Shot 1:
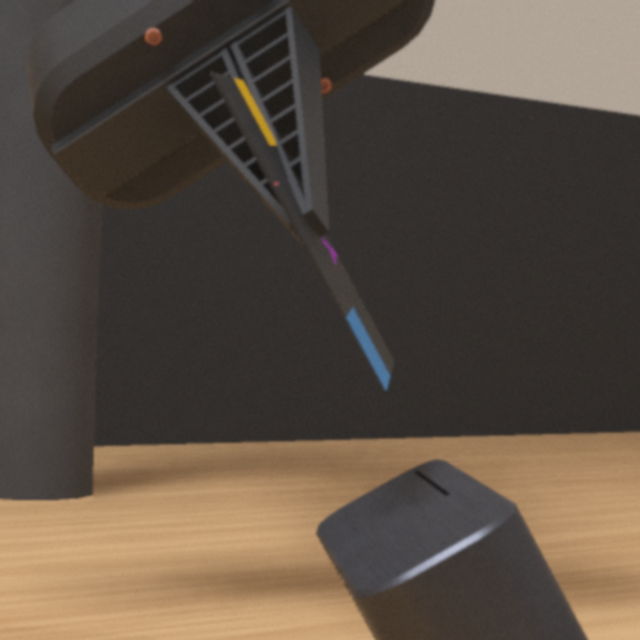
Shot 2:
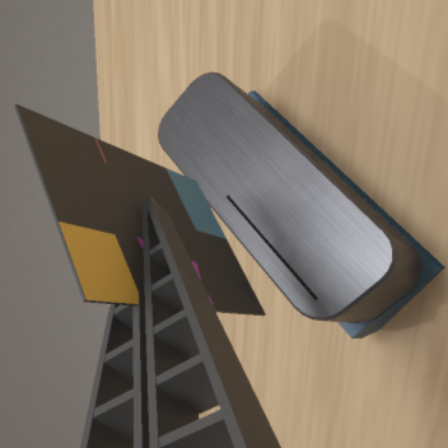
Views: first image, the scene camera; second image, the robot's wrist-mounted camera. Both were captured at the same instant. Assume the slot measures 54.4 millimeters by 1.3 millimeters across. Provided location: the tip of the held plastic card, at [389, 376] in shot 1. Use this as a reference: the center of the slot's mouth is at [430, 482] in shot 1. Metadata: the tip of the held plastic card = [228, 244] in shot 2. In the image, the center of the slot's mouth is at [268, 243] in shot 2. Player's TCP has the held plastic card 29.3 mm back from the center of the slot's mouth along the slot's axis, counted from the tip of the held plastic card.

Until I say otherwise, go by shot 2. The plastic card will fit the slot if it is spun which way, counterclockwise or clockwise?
counterclockwise

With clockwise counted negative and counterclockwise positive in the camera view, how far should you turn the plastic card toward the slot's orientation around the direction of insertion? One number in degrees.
+11°
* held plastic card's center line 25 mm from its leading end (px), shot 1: [343, 291]
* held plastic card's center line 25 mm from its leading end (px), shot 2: [190, 233]
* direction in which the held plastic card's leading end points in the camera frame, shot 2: [0.65, 0.15, 0.75]
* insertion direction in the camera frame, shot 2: [0.65, 0.15, 0.75]
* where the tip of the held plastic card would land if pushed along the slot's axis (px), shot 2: [264, 254]
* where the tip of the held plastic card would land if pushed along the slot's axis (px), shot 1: [442, 474]
